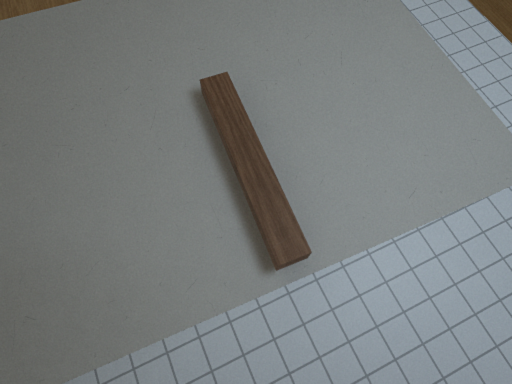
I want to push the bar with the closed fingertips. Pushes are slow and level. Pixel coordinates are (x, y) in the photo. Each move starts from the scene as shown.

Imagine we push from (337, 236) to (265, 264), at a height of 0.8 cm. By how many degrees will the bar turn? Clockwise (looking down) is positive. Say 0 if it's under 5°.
20

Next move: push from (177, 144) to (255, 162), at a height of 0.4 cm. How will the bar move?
It slides, and turns clockwise by about 10° (seen from above).

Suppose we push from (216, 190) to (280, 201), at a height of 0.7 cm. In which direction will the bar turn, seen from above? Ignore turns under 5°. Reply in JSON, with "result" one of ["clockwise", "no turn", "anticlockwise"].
{"result": "anticlockwise"}

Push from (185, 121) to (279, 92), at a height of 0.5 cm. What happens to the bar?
It slides, and turns clockwise by about 40° (seen from above).

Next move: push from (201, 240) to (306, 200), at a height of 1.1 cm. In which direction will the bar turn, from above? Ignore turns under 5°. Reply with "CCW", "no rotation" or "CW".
CCW

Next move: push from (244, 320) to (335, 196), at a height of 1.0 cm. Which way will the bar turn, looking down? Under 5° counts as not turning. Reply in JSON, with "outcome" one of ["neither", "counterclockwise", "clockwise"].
{"outcome": "counterclockwise"}

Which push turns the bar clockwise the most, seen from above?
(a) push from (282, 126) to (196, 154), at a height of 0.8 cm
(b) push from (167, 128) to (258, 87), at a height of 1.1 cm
(b)

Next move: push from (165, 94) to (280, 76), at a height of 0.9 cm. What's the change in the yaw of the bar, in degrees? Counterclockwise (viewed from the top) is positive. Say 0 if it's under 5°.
-39

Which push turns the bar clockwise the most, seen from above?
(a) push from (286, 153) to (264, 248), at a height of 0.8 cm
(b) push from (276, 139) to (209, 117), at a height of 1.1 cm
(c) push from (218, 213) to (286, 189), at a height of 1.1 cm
(a)
